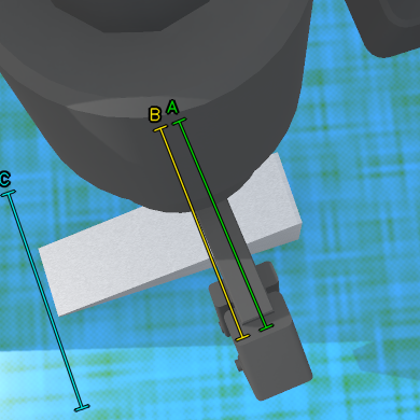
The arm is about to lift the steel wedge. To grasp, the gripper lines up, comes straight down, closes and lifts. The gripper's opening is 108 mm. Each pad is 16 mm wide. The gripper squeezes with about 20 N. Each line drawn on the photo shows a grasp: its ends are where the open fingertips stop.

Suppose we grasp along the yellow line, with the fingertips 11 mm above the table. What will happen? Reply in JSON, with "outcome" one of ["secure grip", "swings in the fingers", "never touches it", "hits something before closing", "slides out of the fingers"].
{"outcome": "secure grip"}
